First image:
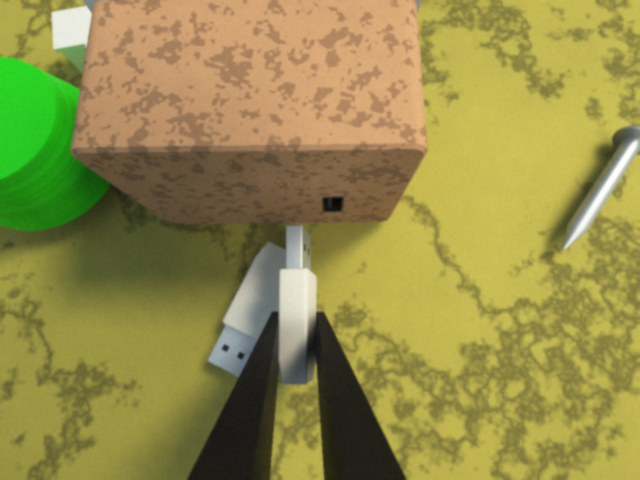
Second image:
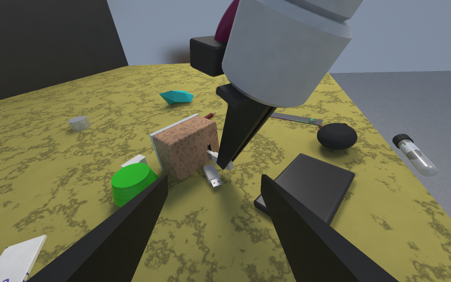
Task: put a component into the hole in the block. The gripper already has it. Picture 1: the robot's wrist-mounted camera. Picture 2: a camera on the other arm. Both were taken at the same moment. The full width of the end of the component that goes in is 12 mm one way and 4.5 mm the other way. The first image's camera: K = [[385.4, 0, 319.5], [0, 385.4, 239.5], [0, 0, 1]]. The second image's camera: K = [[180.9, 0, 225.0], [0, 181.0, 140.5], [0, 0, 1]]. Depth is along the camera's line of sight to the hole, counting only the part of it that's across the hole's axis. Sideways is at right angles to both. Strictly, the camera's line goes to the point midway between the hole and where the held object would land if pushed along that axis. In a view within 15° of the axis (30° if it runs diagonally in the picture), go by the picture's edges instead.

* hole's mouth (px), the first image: [332, 204]
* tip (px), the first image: [298, 230]
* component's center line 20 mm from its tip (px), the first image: [298, 301]
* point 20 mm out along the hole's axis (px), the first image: [333, 272]
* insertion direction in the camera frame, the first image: [-0.01, -0.97, 0.23]
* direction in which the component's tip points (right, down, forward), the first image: [-0.01, -0.97, 0.23]
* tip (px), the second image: [208, 153]
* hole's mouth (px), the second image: [209, 148]
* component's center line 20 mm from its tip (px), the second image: [218, 159]
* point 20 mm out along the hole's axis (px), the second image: [219, 154]
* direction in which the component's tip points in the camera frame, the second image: [-0.74, -0.31, 0.60]
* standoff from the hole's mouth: 8 mm
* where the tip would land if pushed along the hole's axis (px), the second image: [204, 151]
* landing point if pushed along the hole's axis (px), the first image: [299, 204]
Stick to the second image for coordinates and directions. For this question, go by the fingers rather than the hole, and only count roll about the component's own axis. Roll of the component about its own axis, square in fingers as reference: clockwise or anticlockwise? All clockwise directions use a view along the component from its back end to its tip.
anticlockwise
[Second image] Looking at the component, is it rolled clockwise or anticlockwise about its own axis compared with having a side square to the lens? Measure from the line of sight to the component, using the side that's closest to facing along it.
clockwise
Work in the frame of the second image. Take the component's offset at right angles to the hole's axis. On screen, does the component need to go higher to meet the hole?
Yes
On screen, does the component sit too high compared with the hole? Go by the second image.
No
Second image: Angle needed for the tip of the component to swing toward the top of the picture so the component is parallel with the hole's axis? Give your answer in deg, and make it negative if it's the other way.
0
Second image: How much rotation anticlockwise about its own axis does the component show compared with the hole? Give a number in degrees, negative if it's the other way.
9
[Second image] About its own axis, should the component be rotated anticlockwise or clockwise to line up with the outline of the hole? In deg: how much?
clockwise, 9°
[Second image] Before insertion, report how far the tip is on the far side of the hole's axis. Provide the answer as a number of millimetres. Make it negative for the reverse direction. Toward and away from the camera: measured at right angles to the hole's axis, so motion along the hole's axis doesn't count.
-7
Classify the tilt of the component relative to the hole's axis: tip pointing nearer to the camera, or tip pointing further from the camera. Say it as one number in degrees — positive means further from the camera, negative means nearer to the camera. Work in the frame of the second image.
0
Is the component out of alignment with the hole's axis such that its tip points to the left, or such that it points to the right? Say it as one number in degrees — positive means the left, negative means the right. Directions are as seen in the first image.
0
